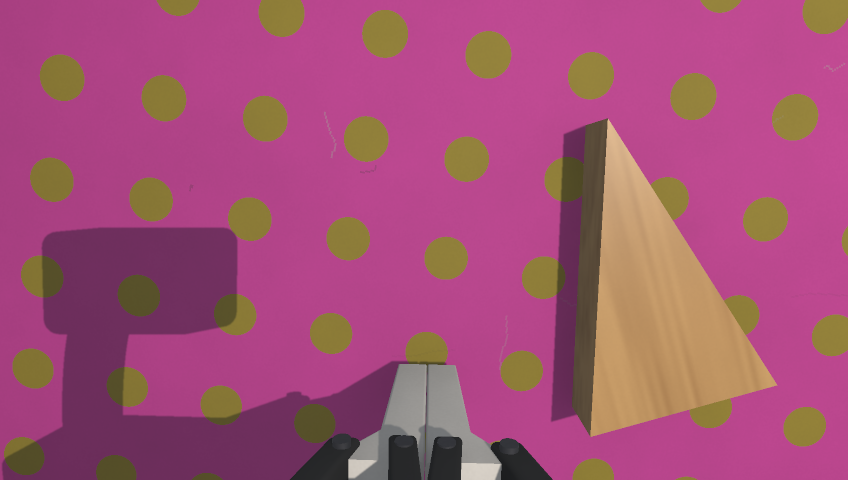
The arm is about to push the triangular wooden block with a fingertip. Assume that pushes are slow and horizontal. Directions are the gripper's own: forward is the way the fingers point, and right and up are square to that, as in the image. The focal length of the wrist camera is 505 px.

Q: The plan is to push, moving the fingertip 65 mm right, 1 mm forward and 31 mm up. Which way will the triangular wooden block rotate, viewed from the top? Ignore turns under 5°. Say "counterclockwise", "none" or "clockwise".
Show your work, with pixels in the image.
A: The push goes from (426, 391) to (622, 309).
In the image, it goes mostly right.
The center of mass is at (644, 309). Projected to the push's height, it's at (640, 306).
The push's line passes through the center of mass.
Pushing right, through the center of mass, slides it with almost no turn.
Answer: none
